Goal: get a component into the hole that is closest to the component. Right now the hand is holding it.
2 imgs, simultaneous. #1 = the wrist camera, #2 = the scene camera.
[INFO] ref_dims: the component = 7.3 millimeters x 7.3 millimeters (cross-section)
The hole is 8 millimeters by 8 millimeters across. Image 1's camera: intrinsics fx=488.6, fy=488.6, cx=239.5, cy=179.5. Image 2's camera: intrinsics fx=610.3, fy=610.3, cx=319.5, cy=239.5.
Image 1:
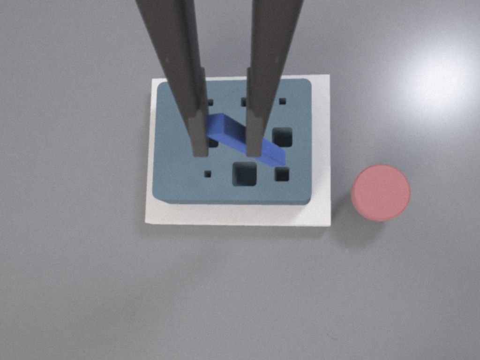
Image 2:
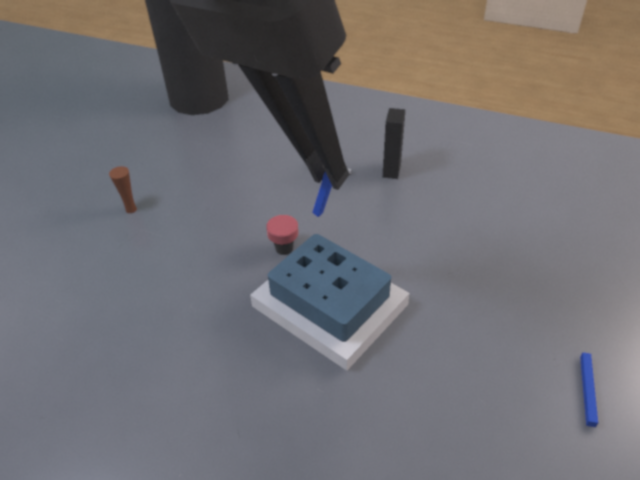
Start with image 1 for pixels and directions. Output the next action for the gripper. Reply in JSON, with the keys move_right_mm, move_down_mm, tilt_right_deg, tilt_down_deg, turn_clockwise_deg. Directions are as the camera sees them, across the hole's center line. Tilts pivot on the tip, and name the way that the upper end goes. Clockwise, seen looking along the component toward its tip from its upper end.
{"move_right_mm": 0.1, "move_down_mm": -0.1, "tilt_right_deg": 16, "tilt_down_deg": 0, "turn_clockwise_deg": 1}
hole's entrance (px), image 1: (281, 174)
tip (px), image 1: (277, 158)
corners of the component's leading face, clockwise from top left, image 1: (270, 151), (285, 149), (285, 165), (270, 167)
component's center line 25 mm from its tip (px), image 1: (257, 147)
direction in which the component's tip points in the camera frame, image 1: [0.40, 0.14, 0.91]
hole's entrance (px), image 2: (318, 248)
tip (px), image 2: (317, 212)
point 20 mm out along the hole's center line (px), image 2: (318, 232)
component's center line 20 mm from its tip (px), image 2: (322, 198)
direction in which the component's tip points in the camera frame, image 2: [-0.20, 0.56, 0.80]
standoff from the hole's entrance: 43.9 mm
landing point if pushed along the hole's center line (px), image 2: (319, 248)
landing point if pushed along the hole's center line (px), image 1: (281, 174)
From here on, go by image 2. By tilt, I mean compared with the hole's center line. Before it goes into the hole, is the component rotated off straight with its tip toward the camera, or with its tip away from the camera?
It's rotated with its tip away from the camera.
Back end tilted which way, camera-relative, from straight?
Toward the camera.
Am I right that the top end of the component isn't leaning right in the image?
No
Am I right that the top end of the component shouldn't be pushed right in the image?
Yes
